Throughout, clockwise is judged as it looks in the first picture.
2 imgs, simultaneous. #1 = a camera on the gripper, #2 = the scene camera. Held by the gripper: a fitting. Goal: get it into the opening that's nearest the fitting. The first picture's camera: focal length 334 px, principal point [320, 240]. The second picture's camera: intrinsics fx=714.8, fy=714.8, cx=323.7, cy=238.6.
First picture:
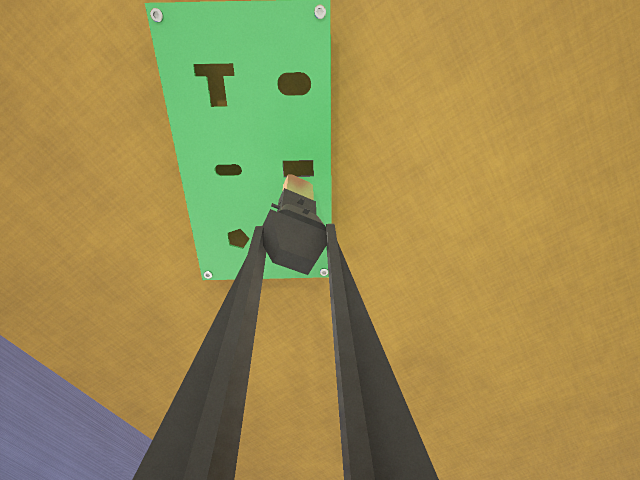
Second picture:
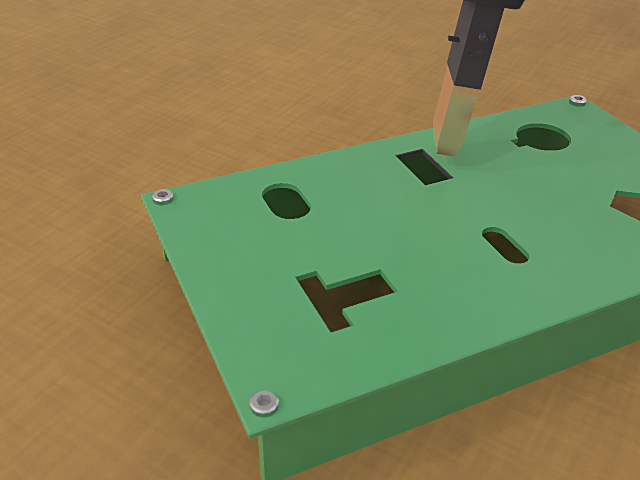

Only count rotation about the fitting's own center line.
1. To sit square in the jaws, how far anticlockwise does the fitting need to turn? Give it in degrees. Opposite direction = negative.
27
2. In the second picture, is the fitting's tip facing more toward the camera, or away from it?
away
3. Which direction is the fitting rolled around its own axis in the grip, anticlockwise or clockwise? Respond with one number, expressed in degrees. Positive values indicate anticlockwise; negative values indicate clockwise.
-27
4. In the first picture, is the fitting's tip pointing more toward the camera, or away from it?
away
